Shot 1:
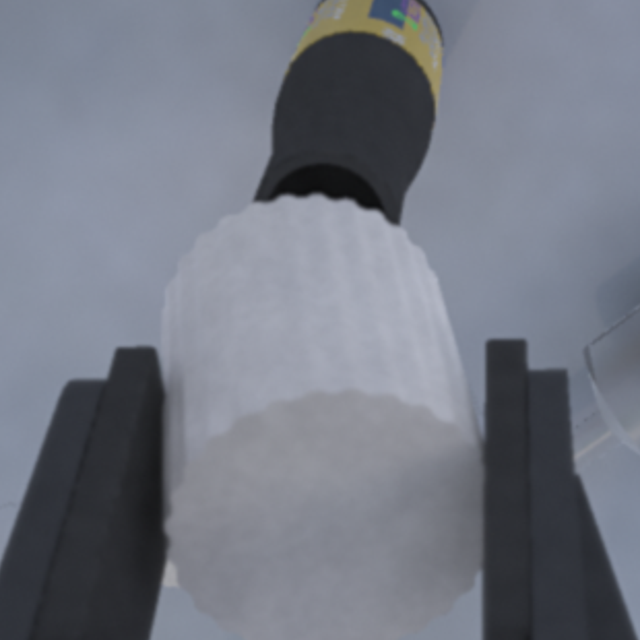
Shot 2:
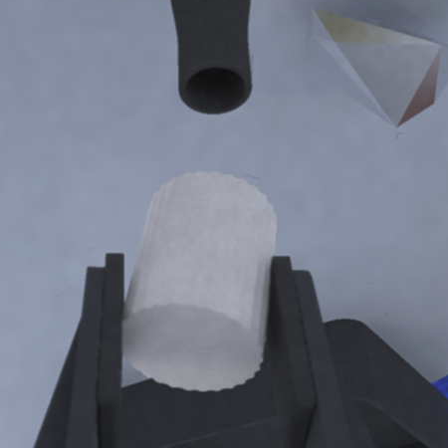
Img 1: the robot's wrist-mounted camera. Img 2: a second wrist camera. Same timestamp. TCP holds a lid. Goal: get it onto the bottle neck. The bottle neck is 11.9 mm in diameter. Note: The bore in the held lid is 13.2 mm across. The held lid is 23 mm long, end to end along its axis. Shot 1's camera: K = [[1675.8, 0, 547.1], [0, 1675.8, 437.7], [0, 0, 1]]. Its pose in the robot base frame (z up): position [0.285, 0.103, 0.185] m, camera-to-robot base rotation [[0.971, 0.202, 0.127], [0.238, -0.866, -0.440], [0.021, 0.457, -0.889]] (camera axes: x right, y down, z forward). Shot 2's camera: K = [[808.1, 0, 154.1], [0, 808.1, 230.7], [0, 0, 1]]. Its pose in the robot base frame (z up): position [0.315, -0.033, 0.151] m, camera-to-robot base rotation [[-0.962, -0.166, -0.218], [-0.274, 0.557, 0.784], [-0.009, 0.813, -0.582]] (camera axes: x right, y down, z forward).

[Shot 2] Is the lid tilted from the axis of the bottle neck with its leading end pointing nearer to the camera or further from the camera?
Further
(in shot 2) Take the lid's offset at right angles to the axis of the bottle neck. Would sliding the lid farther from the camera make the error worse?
Yes
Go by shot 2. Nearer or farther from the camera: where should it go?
nearer
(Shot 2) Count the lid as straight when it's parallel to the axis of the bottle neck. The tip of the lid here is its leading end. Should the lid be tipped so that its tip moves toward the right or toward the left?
Its tip should move toward the left.
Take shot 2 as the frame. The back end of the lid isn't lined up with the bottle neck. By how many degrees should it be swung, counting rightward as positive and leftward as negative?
+9°
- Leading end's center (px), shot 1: [304, 320]
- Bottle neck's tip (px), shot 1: [325, 221]
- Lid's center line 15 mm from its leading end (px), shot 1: [323, 445]
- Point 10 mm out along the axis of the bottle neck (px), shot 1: [312, 267]
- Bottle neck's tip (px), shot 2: [215, 89]
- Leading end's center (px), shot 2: [212, 218]
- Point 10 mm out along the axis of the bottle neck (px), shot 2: [217, 135]
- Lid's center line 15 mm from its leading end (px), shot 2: [198, 298]
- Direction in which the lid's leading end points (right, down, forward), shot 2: [0.18, -0.72, 0.67]
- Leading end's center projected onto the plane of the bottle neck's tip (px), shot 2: [207, 97]
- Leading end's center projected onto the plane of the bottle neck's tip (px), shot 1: [337, 199]
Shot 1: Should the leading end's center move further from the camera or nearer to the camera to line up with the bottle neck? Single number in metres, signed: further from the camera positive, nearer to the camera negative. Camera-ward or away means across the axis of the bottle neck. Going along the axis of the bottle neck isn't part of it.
+0.0021
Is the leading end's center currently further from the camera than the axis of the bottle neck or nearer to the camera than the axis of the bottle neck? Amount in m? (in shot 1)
0.0021 m nearer
